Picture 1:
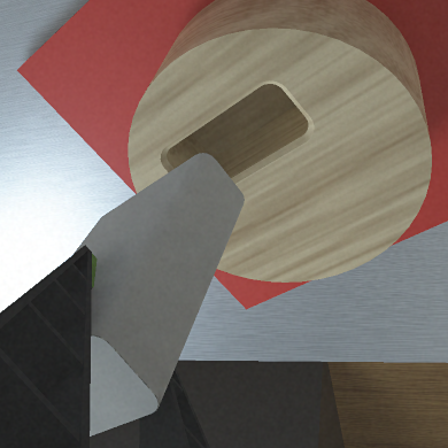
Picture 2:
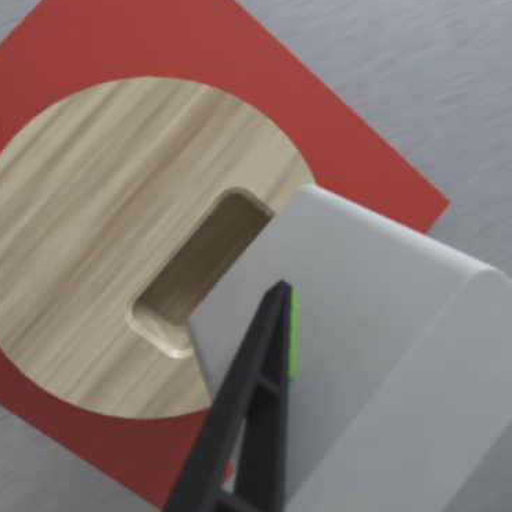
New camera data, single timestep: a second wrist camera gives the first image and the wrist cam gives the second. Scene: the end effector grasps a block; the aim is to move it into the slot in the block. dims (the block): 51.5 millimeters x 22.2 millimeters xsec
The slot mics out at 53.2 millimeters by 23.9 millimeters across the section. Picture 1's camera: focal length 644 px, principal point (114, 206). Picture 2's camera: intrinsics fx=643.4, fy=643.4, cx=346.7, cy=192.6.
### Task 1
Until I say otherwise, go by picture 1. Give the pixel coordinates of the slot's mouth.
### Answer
(233, 144)
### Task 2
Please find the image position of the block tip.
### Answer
(167, 212)
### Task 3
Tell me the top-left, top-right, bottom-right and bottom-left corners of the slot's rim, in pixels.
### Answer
(160, 157), (272, 80), (314, 131), (199, 199)
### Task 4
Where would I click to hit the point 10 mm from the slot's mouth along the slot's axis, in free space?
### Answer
(229, 158)
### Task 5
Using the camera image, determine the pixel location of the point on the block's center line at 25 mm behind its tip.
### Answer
(142, 253)
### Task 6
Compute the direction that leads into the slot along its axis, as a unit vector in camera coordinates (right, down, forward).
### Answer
[0.29, -0.57, 0.77]
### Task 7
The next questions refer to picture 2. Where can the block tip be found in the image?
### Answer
(274, 276)
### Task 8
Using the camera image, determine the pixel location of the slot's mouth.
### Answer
(209, 272)
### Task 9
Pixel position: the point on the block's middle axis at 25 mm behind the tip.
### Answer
(300, 305)
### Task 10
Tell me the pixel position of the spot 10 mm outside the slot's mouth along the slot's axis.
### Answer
(211, 278)
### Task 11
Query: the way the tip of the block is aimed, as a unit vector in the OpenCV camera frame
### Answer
[-0.35, -0.15, 0.92]
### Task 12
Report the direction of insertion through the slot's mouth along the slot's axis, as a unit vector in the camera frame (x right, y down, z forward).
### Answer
[-0.27, -0.07, 0.96]
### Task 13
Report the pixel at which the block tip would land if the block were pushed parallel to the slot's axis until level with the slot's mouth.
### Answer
(254, 252)
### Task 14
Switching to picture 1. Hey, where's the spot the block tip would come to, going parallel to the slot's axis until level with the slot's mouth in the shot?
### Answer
(192, 149)
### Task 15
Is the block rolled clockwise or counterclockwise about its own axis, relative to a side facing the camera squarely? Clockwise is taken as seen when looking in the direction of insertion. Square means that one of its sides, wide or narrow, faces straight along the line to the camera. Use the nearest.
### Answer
Clockwise
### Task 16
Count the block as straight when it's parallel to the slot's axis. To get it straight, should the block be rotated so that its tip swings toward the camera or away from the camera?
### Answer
Toward the camera
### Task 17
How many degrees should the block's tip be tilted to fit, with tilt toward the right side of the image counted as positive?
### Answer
-5°
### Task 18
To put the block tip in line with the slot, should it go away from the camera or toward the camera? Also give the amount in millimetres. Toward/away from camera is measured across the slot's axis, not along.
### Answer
8 mm toward
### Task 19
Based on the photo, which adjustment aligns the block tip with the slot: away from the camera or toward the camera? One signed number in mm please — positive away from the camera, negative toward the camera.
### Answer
-8
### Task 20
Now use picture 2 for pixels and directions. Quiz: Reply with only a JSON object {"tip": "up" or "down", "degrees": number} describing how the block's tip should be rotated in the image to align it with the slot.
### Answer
{"tip": "down", "degrees": 5}
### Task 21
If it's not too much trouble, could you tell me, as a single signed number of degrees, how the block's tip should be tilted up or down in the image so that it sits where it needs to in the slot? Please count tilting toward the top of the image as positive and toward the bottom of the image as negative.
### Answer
-5°
